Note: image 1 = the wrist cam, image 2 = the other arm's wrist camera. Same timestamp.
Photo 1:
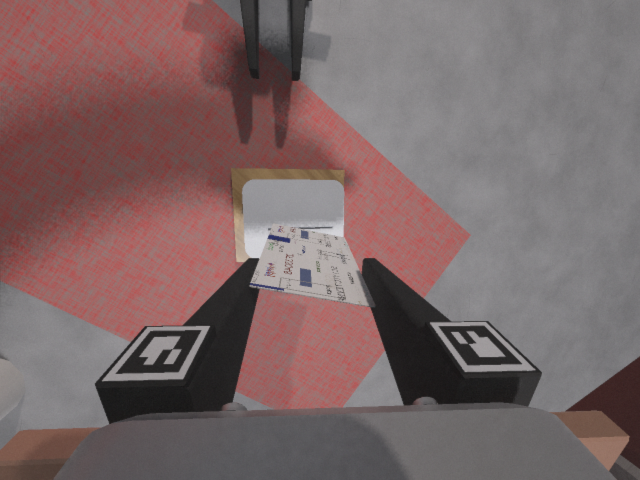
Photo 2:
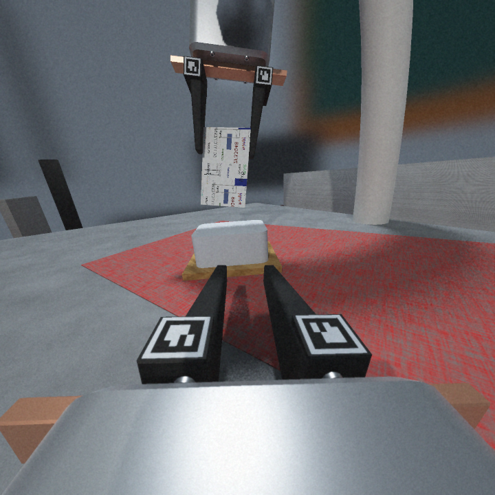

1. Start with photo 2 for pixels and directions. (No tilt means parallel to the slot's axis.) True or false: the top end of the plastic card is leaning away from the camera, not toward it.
True
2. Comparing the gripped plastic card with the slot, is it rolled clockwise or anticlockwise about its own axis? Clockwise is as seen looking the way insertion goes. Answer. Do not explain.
clockwise
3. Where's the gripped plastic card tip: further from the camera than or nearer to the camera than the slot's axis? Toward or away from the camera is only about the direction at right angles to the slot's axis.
nearer
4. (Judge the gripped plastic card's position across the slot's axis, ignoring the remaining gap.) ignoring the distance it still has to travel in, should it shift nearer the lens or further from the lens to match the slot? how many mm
further from the lens, 1.5 mm
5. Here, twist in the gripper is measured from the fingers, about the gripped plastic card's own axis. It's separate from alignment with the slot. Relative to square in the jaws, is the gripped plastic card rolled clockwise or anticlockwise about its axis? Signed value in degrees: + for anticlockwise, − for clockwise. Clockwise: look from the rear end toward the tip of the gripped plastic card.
-12
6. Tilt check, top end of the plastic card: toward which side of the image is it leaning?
Right
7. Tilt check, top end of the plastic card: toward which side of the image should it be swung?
Left
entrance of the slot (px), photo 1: [301, 228]
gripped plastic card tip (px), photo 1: [309, 230]
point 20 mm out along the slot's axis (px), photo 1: [305, 232]
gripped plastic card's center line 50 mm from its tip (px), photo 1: [311, 260]
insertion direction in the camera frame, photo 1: [-0.20, -0.17, 0.97]
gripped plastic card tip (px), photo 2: [222, 206]
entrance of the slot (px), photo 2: [226, 226]
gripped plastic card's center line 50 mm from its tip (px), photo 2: [225, 161]
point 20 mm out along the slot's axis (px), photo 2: [225, 209]
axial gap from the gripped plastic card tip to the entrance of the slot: 24.8 mm
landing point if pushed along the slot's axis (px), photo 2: [224, 226]
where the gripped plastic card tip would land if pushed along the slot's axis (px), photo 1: [304, 226]
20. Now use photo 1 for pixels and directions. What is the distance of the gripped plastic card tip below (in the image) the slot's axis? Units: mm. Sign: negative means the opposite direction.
-1.7
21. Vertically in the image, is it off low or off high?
High
